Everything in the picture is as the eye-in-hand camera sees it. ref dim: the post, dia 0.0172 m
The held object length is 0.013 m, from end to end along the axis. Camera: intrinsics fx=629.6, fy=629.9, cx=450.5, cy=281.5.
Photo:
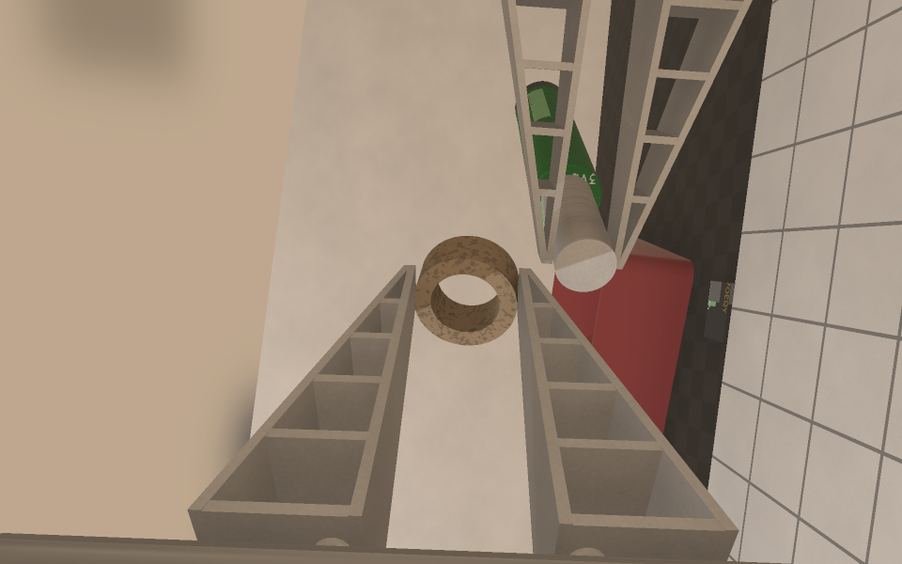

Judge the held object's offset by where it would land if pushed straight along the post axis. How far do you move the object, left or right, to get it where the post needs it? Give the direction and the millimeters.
33 mm right
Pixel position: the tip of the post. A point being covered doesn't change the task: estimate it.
(585, 266)
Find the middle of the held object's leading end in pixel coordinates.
(469, 278)
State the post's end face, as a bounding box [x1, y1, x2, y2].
[554, 239, 616, 291]
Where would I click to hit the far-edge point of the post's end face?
(587, 291)
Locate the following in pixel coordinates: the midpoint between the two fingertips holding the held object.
(466, 284)
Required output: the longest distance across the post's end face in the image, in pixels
63 px
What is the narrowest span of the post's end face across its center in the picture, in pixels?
52 px
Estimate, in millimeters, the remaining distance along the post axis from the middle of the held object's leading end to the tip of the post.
2 mm
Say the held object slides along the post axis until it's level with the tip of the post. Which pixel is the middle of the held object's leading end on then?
(469, 274)
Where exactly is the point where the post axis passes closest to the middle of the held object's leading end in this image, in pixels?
(586, 270)
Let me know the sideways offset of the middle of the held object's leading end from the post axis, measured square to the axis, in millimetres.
33 mm
